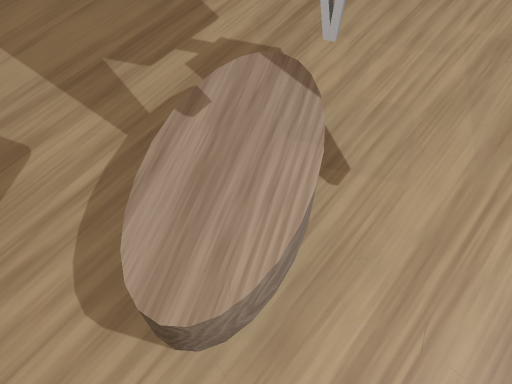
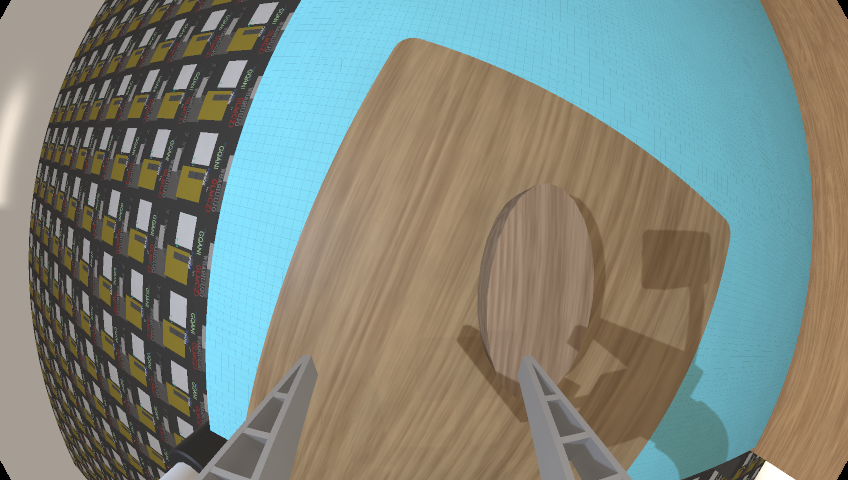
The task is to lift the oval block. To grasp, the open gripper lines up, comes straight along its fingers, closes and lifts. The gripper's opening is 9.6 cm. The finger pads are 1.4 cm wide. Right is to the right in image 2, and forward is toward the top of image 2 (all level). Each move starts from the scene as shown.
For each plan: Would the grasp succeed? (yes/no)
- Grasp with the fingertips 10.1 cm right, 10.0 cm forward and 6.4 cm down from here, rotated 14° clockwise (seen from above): no
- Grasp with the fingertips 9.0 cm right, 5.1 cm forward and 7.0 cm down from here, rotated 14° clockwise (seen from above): yes
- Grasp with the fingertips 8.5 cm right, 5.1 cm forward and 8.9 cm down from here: yes
